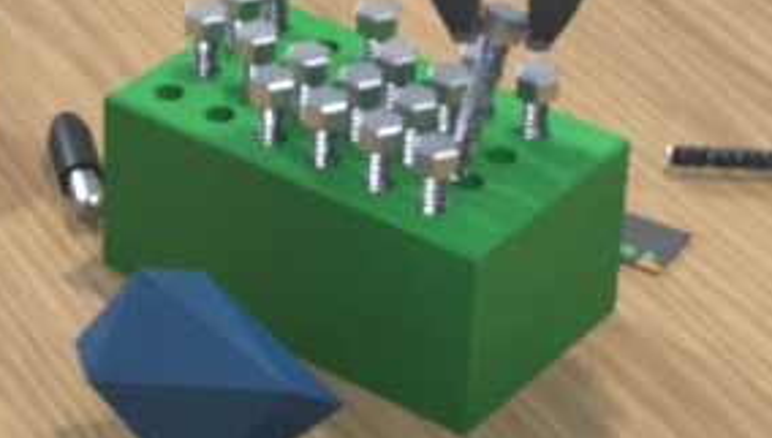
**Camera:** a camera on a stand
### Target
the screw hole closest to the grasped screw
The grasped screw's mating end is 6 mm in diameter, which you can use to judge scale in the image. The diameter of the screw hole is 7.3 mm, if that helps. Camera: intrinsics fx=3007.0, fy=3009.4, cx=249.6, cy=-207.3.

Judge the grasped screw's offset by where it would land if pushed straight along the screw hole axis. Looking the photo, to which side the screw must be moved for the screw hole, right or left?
Right
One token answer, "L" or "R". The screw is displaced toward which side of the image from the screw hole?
L
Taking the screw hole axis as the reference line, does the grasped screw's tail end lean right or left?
right
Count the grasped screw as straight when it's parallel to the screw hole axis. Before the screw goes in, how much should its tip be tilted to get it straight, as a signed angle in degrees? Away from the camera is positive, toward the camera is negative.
+8°
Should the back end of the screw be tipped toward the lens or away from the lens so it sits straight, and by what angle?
Toward the lens, 8°
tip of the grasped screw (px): (453, 173)
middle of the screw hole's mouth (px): (467, 181)
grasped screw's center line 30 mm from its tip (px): (494, 51)
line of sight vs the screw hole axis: 58°
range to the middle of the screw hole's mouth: 66.0 cm
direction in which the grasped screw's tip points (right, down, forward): [-0.27, 0.91, 0.30]
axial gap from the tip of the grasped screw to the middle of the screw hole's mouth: 1.8 mm
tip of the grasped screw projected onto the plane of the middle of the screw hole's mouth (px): (452, 180)
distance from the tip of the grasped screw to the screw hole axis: 3.3 mm
